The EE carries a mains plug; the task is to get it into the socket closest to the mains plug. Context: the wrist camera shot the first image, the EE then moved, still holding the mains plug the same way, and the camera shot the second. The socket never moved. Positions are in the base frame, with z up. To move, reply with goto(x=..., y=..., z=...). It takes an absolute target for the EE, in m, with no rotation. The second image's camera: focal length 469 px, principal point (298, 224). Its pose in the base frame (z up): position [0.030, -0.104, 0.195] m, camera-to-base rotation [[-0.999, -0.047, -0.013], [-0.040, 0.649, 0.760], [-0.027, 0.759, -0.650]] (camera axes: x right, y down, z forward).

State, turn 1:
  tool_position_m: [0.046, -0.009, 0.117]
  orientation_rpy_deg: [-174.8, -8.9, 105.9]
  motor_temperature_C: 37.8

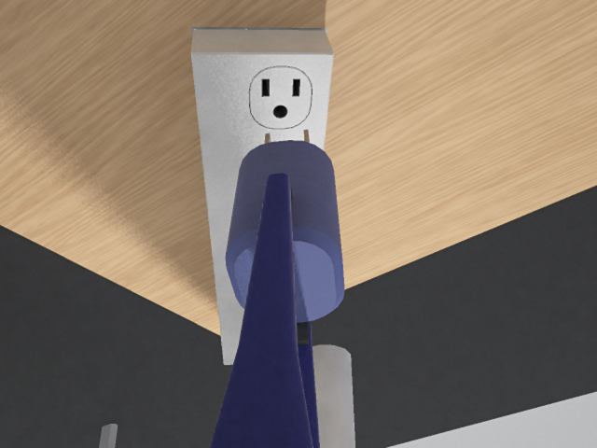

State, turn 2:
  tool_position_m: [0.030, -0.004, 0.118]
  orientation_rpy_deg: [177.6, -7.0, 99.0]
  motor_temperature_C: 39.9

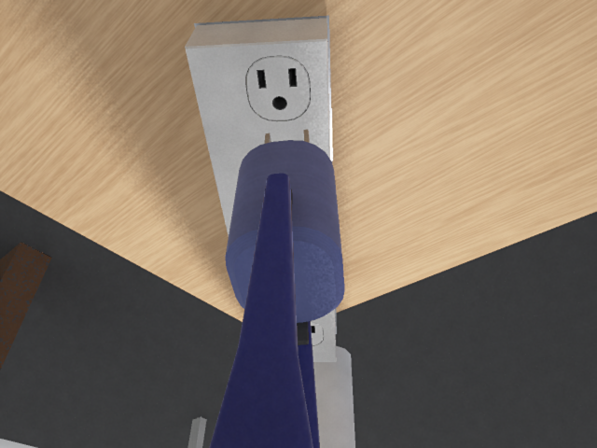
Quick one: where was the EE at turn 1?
[0.046, -0.009, 0.117]

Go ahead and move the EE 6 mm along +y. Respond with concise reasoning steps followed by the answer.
Now at [0.030, -0.004, 0.118]
Move by [0.000, 0.006, 0.000]
x: 0.030 + 0.000 = 0.030
y: -0.004 + 0.006 = 0.002
z: 0.118 + 0.000 = 0.118
Answer: goto(x=0.030, y=0.002, z=0.118)
